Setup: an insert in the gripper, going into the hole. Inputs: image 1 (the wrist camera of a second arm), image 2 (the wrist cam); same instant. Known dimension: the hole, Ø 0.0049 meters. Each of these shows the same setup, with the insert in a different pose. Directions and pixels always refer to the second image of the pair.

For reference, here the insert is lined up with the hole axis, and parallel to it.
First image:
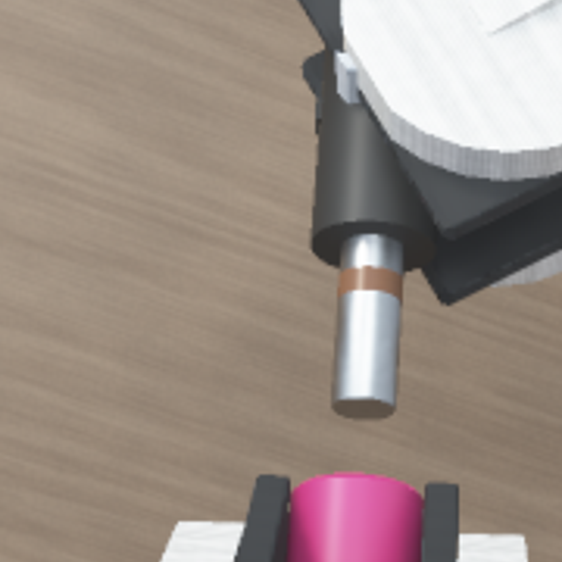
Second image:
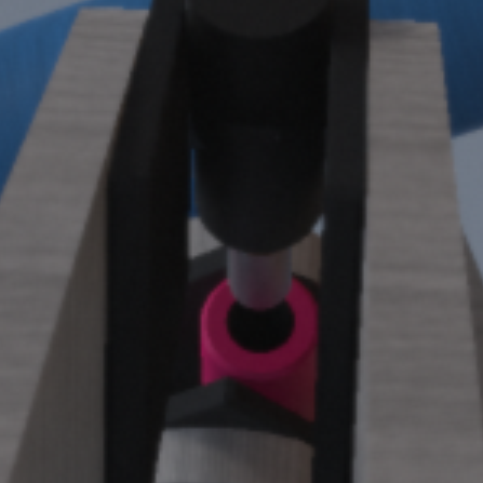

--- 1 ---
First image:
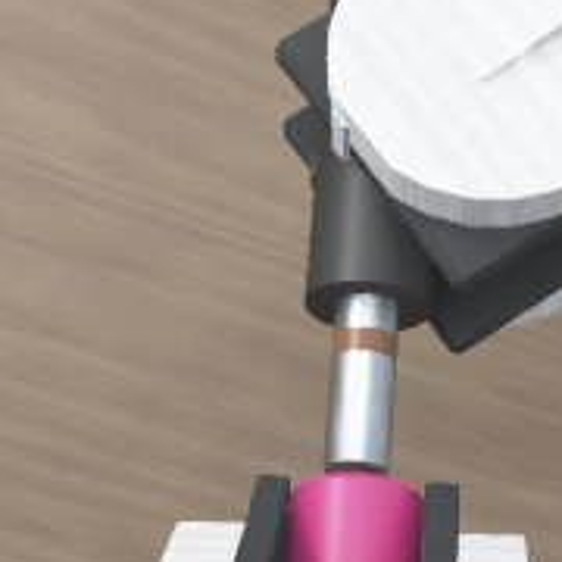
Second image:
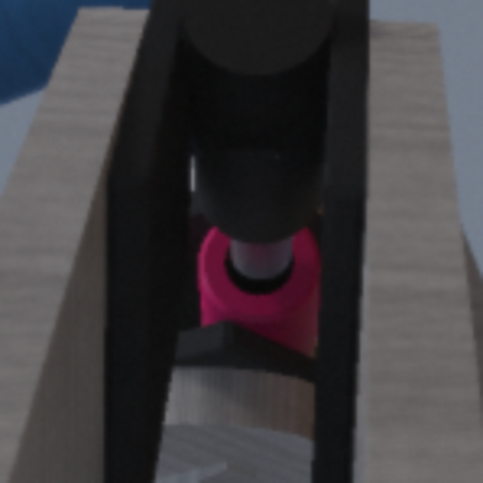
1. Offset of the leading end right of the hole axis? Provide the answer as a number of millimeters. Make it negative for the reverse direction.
0.1
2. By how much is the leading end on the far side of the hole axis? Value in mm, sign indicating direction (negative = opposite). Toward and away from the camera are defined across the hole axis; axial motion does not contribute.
0.2
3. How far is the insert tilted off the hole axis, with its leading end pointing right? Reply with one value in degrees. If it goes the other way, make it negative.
0
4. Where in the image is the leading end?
[261, 250]
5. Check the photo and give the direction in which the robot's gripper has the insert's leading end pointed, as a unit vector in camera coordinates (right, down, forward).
[-0.03, 0.57, 0.82]

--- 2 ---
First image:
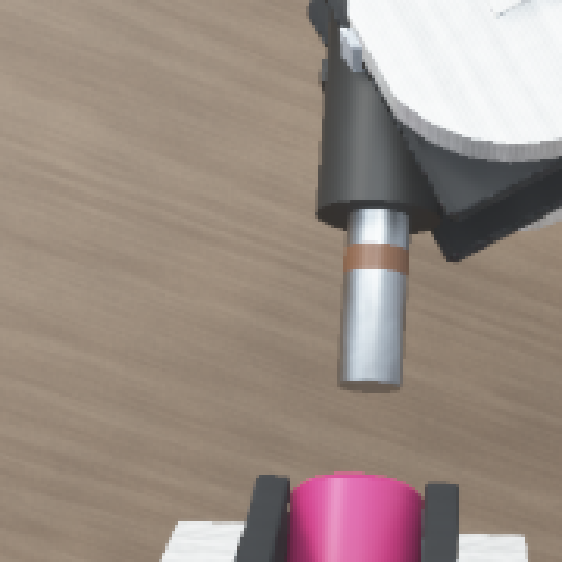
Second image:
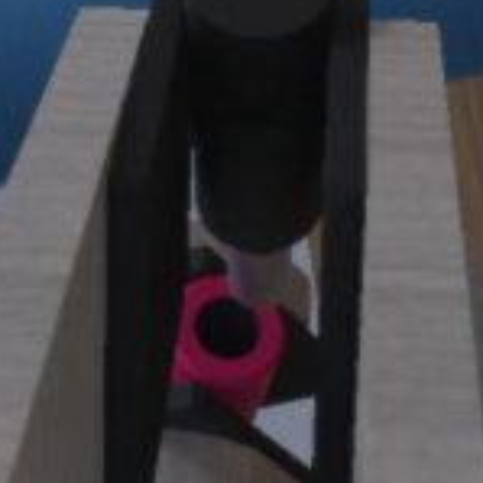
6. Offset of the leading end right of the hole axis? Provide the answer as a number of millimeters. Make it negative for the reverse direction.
1.1
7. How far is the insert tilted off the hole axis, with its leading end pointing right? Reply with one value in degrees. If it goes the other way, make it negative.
10
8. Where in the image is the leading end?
[260, 281]
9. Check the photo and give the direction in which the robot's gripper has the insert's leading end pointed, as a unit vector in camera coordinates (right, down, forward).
[-0.03, 0.66, 0.75]

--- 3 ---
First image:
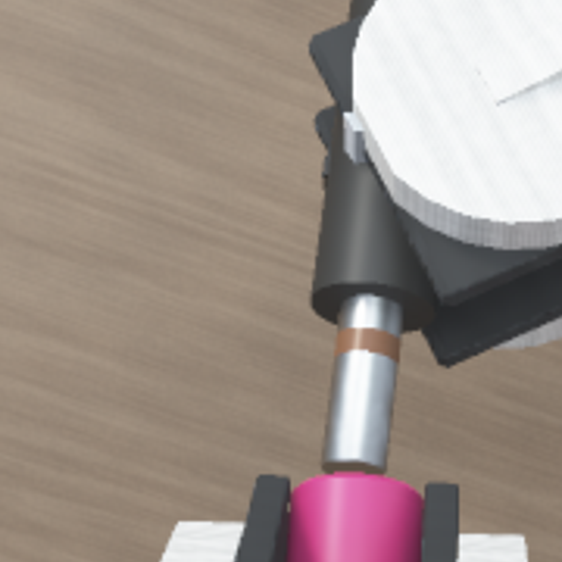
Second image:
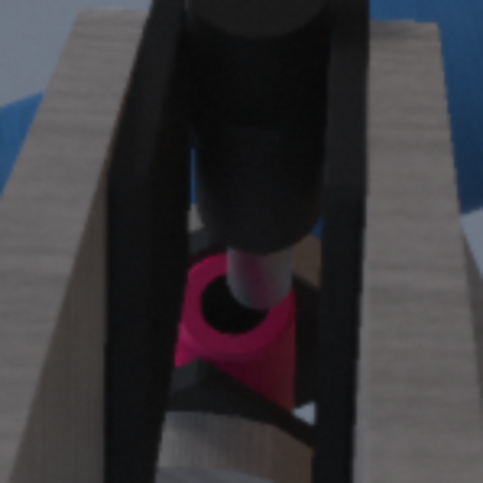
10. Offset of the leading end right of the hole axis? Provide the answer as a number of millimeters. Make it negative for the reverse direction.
1.8
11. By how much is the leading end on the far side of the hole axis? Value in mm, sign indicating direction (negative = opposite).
0.4
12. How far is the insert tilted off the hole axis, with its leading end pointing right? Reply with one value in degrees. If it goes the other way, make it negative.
0
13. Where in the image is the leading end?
[260, 281]
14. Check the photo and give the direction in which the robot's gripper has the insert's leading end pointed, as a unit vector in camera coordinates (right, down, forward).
[-0.03, 0.66, 0.75]
